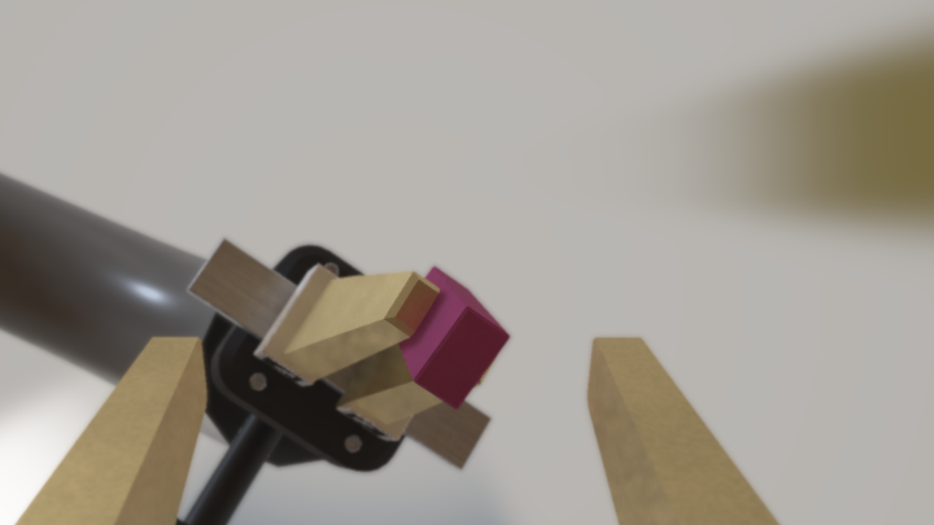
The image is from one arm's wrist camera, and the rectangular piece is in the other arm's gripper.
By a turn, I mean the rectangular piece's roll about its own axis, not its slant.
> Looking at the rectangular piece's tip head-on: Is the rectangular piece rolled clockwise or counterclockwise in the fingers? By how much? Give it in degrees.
0.0°
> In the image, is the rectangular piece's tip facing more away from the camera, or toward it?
Toward
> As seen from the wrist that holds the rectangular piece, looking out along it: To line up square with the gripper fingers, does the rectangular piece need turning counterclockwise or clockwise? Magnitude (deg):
0.0°
